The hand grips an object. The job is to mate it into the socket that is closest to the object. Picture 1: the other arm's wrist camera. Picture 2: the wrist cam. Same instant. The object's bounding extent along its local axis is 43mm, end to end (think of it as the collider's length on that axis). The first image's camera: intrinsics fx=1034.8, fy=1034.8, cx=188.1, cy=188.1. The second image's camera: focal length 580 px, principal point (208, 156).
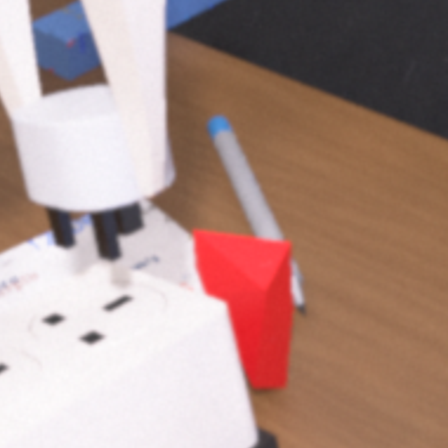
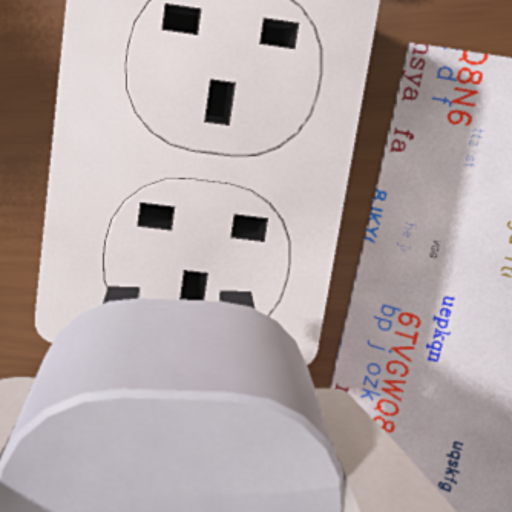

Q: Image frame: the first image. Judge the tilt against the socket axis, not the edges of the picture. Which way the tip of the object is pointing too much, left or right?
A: It points too much to the left.

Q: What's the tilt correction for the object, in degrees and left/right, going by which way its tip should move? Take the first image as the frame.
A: 4° right

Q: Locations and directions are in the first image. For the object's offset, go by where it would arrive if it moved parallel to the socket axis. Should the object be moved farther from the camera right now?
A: No

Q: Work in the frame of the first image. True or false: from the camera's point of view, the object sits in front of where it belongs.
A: False

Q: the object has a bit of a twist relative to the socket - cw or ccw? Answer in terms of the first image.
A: ccw

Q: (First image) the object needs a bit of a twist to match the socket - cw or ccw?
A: cw

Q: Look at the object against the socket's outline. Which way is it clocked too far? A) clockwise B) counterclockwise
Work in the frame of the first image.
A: B

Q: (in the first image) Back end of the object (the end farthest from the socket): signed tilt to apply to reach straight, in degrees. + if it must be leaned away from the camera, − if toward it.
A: -2°

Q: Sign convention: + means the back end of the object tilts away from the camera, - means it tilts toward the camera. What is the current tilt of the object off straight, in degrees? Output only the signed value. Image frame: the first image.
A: +2

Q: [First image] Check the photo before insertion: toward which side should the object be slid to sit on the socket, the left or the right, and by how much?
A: The left, 10 mm

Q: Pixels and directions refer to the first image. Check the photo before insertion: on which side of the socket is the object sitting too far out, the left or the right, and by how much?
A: The right, 10 mm
